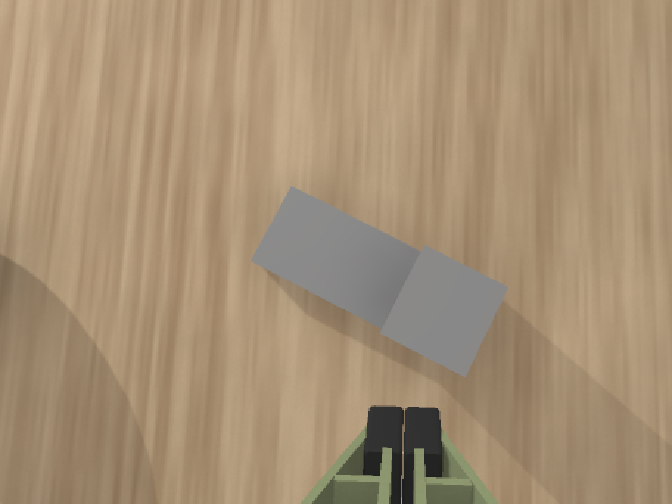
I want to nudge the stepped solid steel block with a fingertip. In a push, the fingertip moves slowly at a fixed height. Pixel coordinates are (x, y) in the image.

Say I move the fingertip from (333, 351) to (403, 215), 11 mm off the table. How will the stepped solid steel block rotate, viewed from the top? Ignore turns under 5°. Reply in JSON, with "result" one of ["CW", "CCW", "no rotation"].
{"result": "CW"}
